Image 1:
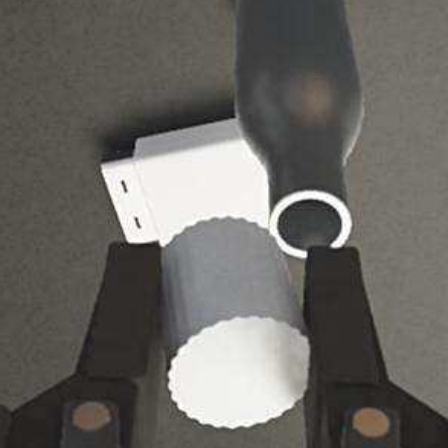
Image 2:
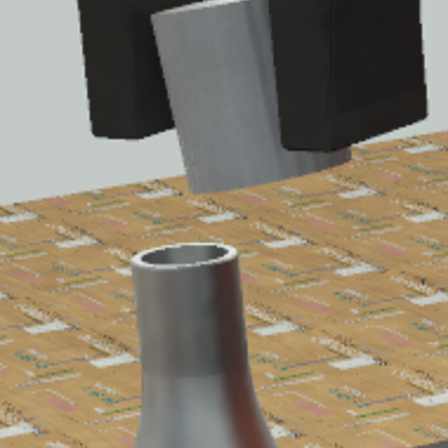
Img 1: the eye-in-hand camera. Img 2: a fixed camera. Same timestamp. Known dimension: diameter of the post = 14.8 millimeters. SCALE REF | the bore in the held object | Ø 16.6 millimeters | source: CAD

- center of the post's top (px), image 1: (309, 225)
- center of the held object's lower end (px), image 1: (219, 268)
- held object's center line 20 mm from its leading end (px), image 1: (238, 354)
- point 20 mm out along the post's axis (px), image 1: (316, 301)
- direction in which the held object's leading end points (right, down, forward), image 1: [-0.14, -0.46, 0.87]
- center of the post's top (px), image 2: (184, 255)
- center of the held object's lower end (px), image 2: (271, 175)
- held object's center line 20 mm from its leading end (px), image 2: (239, 27)
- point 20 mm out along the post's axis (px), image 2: (169, 110)
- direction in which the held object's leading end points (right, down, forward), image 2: [0.19, 0.96, 0.21]
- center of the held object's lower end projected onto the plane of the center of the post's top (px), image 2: (279, 262)
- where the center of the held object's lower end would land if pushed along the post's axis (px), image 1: (221, 225)
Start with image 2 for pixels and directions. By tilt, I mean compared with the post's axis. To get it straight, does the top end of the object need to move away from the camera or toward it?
Toward
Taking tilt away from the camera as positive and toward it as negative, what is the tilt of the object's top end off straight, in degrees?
+7°
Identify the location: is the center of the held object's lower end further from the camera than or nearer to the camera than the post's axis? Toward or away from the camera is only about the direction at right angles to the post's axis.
nearer
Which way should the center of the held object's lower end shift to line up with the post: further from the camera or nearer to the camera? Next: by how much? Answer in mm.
further, 9.5 mm
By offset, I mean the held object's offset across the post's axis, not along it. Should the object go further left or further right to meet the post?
left
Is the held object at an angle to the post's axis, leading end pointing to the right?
yes
